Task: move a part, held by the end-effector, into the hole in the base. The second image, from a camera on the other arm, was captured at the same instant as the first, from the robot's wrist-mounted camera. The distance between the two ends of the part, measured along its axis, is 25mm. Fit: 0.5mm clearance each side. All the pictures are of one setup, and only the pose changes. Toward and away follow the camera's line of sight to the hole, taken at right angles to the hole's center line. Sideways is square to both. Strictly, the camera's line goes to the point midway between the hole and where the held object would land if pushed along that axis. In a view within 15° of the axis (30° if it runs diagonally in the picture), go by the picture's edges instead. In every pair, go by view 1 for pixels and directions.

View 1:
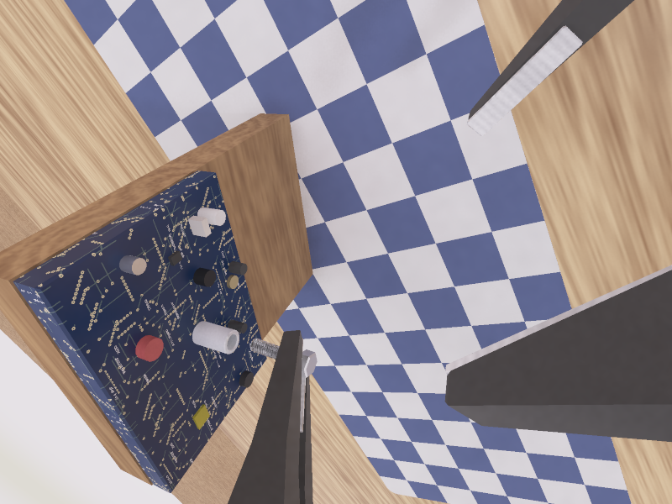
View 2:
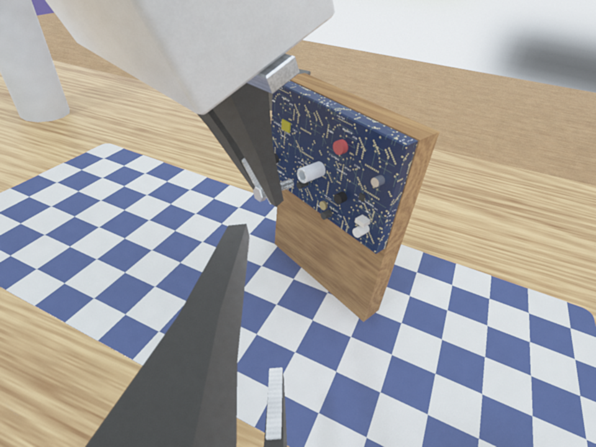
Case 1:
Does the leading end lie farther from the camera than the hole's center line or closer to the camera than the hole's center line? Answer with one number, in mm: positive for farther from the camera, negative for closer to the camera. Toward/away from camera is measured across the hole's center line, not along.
-1.9
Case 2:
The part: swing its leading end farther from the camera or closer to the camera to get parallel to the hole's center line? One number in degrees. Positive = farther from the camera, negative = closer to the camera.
-2
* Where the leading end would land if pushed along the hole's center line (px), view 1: (231, 337)

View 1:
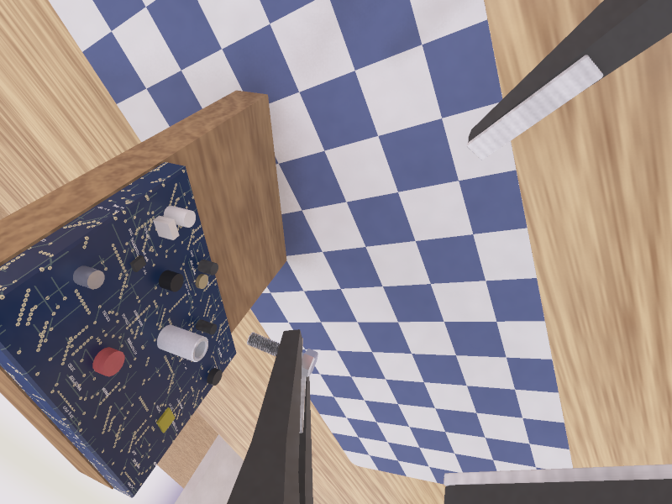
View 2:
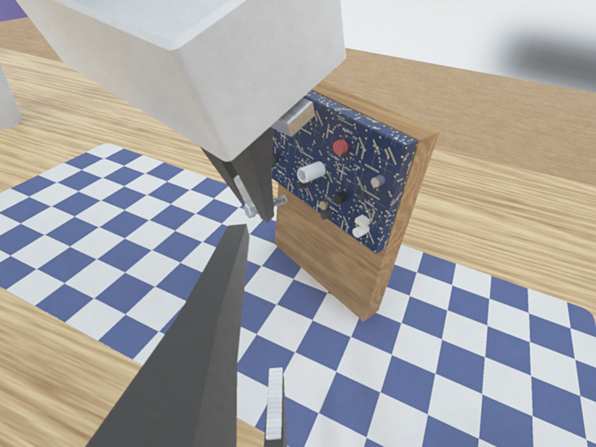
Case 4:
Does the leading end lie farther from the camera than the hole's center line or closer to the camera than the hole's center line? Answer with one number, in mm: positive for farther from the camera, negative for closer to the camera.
0.6
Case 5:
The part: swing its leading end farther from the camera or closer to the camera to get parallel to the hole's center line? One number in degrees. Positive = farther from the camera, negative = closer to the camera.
8
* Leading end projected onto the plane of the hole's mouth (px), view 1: (212, 325)
